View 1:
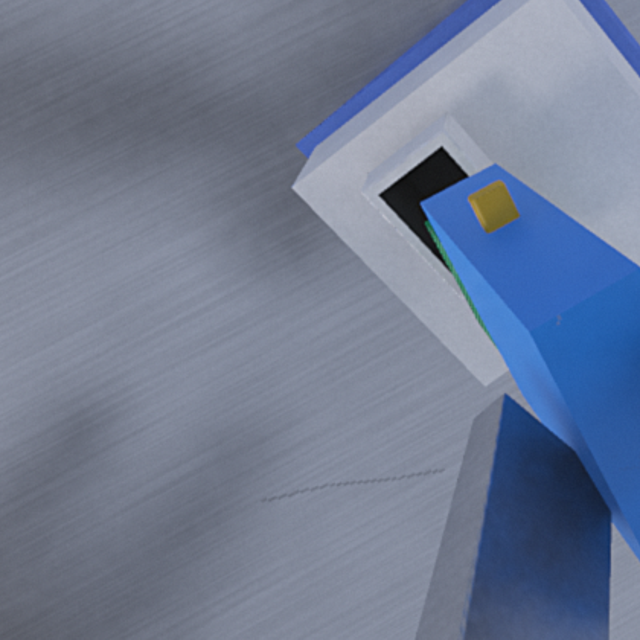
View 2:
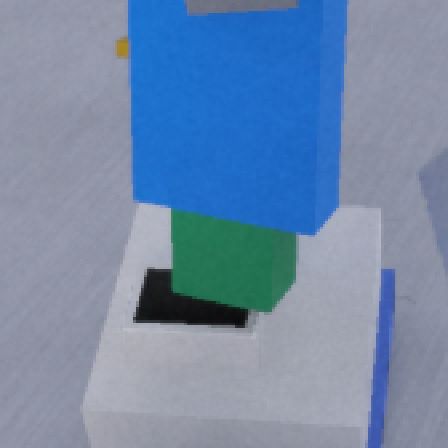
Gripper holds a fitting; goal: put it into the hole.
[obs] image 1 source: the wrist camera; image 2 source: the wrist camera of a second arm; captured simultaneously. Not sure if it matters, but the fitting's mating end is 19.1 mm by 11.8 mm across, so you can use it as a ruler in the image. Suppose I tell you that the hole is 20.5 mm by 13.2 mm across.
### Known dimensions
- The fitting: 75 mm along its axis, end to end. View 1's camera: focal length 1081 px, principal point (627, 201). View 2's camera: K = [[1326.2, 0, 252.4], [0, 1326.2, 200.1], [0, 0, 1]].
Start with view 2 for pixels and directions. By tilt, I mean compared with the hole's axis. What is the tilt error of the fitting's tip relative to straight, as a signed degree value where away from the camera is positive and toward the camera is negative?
-17°
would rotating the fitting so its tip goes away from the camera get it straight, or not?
yes
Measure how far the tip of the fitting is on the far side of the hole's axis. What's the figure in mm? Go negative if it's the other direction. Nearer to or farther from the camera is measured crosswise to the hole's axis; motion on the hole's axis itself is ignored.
-1
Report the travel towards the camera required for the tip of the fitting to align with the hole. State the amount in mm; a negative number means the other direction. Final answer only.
-1
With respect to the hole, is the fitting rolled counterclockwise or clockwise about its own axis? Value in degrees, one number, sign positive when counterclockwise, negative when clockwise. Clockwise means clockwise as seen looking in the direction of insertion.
-14
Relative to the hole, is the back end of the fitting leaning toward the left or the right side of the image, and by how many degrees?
Toward the right side, 7 degrees
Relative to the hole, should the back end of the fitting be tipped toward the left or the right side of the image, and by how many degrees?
Toward the left side, 7 degrees
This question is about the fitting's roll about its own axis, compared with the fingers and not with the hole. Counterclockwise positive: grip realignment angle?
+22°
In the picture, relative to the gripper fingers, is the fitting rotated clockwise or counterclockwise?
It's rotated clockwise.
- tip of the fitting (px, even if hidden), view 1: (483, 254)
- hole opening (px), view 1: (452, 217)
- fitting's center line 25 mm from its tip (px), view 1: (523, 297)
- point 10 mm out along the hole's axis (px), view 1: (447, 242)
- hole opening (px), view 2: (195, 297)
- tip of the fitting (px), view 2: (234, 289)
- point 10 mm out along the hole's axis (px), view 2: (189, 258)
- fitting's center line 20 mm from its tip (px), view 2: (235, 187)
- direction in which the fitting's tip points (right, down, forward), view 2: [-0.01, 0.90, 0.43]
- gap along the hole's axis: 2 mm
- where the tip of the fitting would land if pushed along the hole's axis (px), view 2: (235, 297)
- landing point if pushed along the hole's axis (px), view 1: (484, 248)
